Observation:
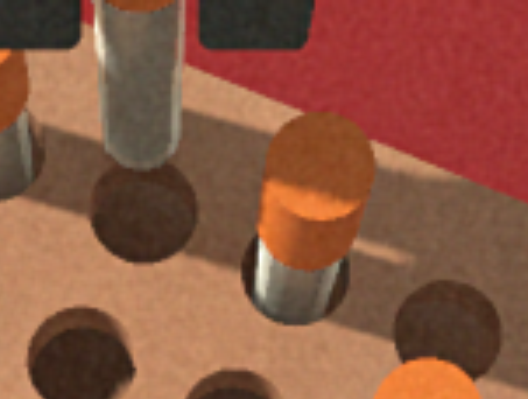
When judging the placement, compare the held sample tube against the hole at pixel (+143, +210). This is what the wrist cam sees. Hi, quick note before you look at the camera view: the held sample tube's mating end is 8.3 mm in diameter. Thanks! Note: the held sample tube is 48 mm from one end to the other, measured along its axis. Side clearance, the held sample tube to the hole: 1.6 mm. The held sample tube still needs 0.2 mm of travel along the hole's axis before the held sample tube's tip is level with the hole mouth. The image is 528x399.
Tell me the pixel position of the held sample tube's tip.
[140, 134]
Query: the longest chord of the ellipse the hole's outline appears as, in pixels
110
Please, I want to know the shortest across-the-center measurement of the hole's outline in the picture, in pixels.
107
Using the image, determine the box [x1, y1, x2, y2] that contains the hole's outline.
[88, 156, 198, 264]
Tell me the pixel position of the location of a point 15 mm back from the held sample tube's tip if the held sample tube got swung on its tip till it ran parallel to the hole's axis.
[140, 67]
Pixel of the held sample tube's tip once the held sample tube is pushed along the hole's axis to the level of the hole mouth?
[140, 135]
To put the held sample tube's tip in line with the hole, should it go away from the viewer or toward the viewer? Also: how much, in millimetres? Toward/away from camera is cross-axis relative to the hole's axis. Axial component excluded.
8.0 mm toward
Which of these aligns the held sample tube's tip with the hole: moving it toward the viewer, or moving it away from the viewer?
Toward
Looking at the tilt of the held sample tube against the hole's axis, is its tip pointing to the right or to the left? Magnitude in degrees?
0°
